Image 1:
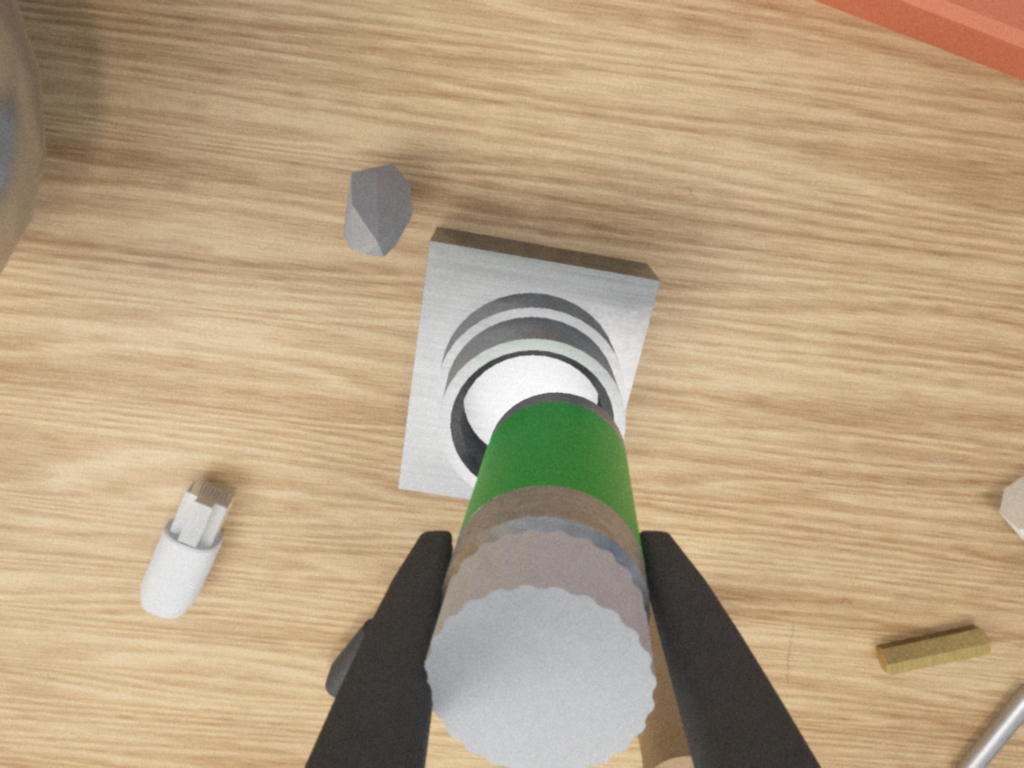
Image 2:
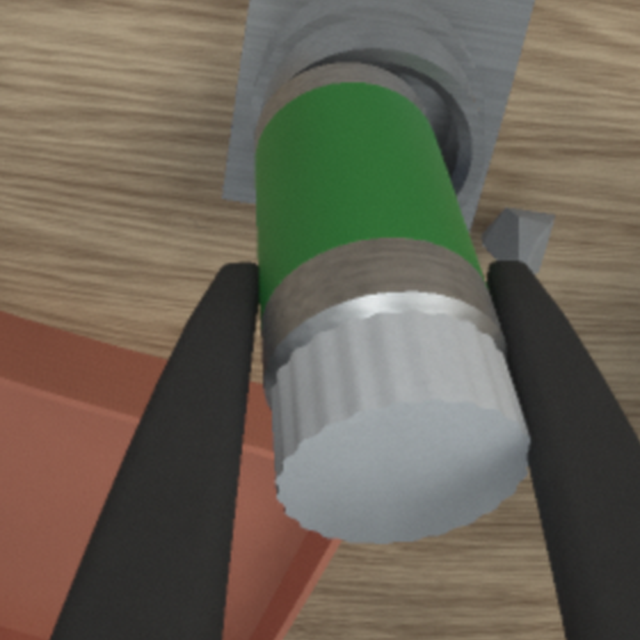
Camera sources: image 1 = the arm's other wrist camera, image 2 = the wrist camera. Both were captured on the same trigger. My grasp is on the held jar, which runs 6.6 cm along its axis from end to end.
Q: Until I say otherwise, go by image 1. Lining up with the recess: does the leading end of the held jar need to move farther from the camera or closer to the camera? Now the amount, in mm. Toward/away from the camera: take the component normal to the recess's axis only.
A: closer, 5.6 mm
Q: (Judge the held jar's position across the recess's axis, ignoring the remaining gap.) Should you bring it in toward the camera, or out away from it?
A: In toward the camera
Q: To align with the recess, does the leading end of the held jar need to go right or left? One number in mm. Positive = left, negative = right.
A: 4.5
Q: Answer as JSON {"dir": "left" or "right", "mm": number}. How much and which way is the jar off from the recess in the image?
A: {"dir": "right", "mm": 4.5}
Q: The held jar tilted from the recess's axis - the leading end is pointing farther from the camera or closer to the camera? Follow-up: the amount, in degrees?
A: farther, 6°
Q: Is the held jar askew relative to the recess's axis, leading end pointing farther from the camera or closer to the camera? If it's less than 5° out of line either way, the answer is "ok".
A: farther
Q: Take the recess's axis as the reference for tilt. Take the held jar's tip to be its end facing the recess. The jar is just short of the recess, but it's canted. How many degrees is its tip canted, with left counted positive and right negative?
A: -5°
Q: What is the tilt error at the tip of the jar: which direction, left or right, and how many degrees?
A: Right, 5°
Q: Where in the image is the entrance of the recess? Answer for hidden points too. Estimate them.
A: (532, 426)
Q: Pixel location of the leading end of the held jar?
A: (556, 452)
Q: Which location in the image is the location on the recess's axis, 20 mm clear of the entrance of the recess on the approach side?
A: (535, 477)
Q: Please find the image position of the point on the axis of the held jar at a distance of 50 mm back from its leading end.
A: (545, 599)
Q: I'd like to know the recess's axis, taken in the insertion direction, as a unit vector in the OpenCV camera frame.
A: [0.00, -0.40, 0.92]
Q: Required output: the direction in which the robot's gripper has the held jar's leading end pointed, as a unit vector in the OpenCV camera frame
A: [0.09, -0.31, 0.95]
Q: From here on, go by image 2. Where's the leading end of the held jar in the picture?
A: (341, 133)
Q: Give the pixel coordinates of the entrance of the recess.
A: (371, 155)
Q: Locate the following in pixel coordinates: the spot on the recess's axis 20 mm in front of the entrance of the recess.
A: (376, 221)
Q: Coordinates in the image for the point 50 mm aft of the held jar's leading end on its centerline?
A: (384, 365)
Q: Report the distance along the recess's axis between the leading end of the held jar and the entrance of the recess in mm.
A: 1.8 mm
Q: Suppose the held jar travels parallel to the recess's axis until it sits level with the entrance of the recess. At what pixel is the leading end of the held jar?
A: (341, 128)
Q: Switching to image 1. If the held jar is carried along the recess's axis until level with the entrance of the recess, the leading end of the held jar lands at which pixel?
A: (556, 448)
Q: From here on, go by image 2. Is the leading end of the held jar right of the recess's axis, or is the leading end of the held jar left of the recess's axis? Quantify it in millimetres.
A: left, 4.8 mm
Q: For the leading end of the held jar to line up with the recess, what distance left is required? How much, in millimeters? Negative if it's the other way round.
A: -4.8
